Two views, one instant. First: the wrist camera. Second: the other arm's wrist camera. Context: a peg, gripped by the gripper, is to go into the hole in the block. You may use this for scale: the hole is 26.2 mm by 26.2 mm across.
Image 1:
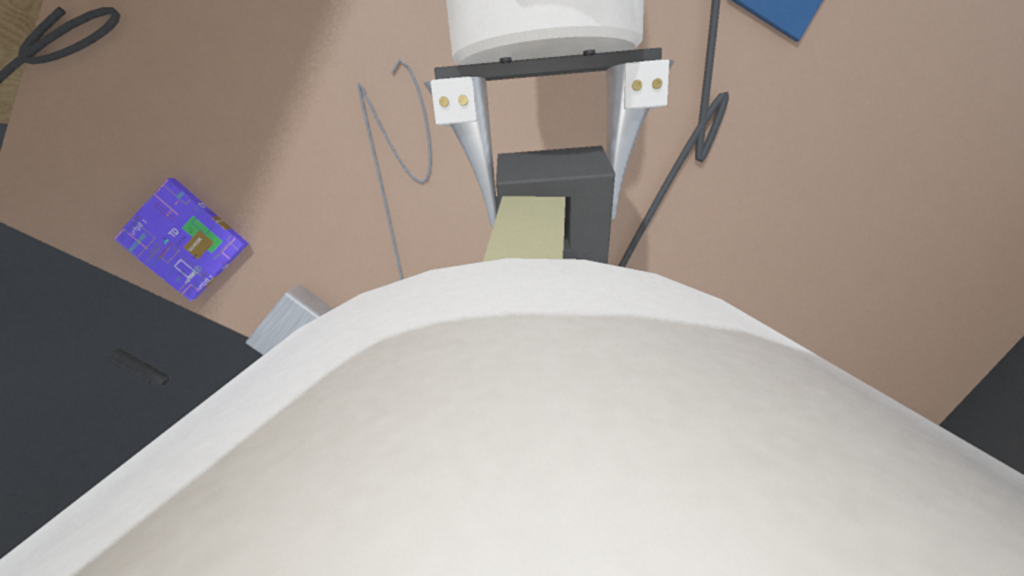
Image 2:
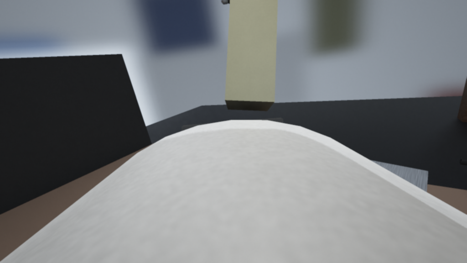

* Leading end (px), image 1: [534, 224]
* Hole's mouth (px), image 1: [540, 226]
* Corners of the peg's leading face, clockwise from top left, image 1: [502, 196], [565, 197], [563, 249], [506, 248]
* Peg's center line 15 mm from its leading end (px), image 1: [530, 244]
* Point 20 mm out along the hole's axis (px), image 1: [542, 252]
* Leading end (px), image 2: [248, 106]
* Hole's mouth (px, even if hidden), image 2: [244, 124]
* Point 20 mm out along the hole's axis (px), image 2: [241, 91]
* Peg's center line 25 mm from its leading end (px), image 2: [250, 62]
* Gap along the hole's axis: 9 mm
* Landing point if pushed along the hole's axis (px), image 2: [249, 123]
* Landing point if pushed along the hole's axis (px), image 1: [532, 212]
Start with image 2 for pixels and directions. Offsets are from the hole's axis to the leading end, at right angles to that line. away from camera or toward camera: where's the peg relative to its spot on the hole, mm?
toward camera, 7 mm
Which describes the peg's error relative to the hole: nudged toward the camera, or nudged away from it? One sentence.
It's nudged toward the camera.
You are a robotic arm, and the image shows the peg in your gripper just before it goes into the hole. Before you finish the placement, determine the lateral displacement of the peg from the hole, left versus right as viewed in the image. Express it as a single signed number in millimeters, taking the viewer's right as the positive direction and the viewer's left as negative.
+3 mm
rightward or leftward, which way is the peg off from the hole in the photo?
rightward
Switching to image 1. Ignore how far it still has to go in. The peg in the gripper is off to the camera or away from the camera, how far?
To the camera, 7 mm.
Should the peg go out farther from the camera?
Yes
